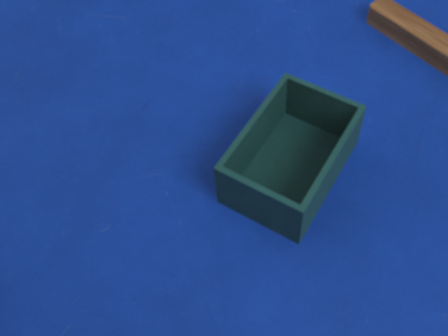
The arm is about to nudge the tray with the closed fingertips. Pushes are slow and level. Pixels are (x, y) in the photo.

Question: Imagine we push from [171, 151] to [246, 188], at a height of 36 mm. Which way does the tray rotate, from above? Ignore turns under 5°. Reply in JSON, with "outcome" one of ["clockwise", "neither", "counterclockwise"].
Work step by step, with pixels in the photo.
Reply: In the photo, it goes mostly right.
The center of mass is at [291, 157]. Projected to the push's height, it's at [293, 140].
The push's line passes below the center of mass.
Pushing right, below the center of mass, turns it counterclockwise.
Answer: {"outcome": "counterclockwise"}
